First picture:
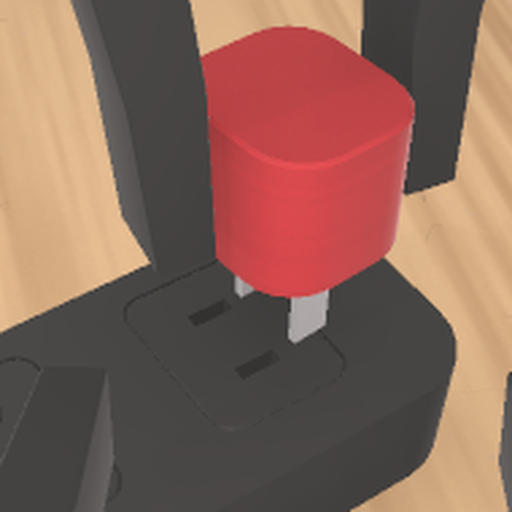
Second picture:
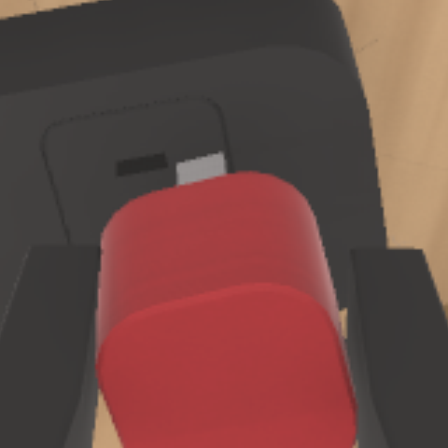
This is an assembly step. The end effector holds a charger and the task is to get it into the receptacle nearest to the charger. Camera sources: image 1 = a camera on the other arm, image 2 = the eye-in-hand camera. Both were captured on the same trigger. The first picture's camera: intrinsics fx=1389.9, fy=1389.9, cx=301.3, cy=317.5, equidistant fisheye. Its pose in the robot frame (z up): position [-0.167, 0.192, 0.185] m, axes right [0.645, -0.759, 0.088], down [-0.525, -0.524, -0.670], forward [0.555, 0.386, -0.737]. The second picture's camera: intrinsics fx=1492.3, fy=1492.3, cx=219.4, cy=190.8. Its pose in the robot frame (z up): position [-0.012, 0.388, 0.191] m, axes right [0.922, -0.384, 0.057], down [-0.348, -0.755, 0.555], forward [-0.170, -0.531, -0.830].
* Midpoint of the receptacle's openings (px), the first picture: [233, 338]
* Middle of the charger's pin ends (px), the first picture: [279, 310]
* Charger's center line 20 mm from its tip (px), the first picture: [287, 214]
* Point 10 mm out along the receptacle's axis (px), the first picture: [237, 294]
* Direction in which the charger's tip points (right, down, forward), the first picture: [-0.06, 0.70, 0.72]
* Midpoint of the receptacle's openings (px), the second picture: [149, 203]
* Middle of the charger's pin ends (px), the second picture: [212, 200]
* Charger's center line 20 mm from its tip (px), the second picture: [220, 284]
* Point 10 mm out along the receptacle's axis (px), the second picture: [151, 246]
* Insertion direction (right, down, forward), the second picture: [-0.06, -0.56, 0.83]
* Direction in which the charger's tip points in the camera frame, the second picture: [-0.05, -0.52, 0.85]
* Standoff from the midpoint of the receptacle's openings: 0.0016 m
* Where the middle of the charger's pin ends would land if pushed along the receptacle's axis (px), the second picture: [212, 193]
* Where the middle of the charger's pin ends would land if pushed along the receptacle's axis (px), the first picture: [279, 316]
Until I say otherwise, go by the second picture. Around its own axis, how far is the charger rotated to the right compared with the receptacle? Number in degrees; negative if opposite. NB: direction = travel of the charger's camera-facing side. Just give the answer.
-4.2
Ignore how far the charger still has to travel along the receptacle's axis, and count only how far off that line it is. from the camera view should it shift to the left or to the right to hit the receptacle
to the left
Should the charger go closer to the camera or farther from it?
Farther
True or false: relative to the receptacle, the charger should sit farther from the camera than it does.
True
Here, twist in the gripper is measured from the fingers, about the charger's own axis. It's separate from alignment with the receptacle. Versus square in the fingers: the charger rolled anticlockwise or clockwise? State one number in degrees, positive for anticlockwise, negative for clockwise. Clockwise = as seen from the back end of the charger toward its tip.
14.9
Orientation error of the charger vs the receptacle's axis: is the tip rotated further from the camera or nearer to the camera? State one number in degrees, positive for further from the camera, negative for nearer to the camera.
2.3
